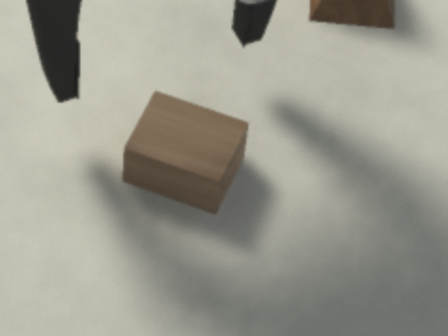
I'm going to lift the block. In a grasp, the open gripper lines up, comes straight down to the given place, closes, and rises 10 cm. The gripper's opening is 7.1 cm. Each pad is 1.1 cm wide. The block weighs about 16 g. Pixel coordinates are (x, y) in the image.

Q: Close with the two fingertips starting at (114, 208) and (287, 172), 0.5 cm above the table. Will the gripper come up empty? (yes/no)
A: yes
